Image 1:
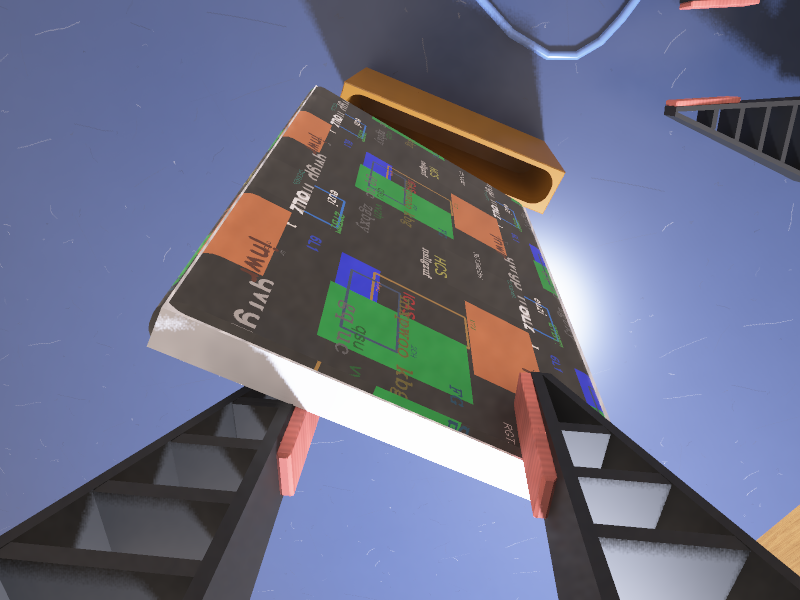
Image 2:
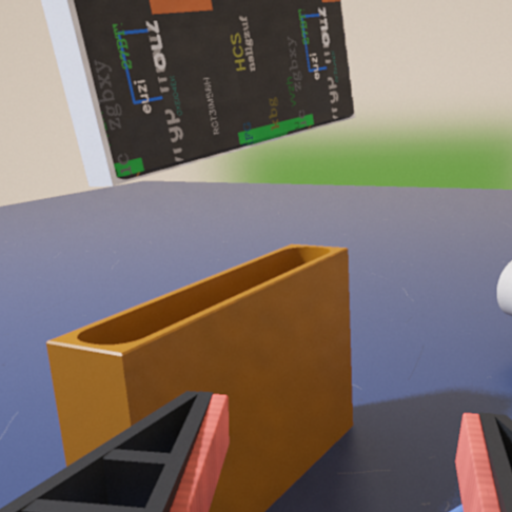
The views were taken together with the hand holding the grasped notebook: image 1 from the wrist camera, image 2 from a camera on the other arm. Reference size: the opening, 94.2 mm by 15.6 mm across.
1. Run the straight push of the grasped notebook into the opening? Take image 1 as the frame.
No. Swing the grasped notebook's rear end 3.6° left and 5.6° up in the image, pivoting on its leading end. Turn it 9.8° counterclockwise, as seen from its rear end. Shift the grasped notebook 1.0 cm right and 0.5 cm down in the image. Then guide it straight in.
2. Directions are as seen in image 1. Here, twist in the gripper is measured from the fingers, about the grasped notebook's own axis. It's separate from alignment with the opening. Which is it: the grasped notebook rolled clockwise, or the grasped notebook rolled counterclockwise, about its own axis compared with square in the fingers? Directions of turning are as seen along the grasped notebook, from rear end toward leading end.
Clockwise
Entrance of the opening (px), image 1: [448, 150]
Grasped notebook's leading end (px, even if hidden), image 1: [420, 158]
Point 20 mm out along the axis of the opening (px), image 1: [447, 163]
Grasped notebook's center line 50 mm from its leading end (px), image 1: [420, 220]
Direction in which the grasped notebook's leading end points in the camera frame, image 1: [0.03, -0.57, 0.82]
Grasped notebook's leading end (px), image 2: [245, 145]
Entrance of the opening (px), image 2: [228, 284]
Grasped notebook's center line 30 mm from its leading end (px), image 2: [222, 17]
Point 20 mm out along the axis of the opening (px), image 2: [221, 205]
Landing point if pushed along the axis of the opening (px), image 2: [254, 274]
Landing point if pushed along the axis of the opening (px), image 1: [424, 139]
